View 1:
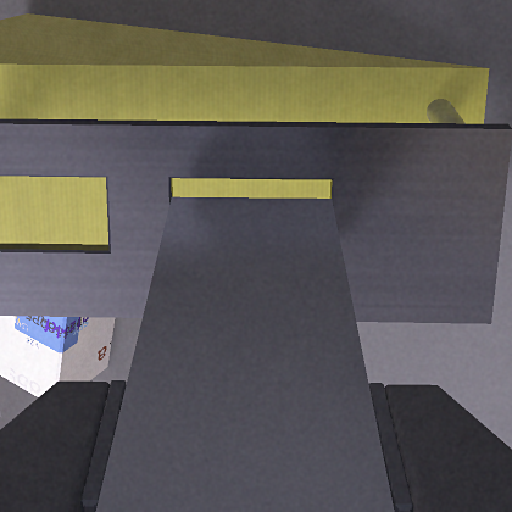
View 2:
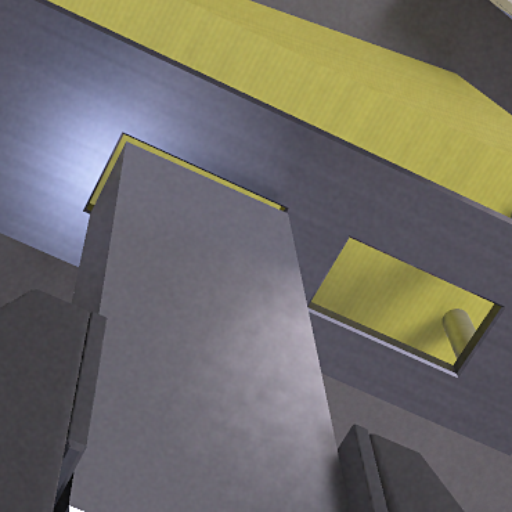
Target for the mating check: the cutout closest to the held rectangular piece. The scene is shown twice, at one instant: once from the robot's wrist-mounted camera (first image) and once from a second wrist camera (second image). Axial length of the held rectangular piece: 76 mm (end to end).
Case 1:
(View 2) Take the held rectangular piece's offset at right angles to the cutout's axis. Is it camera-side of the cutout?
Yes.
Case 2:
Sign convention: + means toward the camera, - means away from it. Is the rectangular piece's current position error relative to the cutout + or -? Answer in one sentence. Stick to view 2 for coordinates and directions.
The error is +.
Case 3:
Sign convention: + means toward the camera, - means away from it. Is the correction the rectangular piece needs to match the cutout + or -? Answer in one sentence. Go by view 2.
The correction is -.
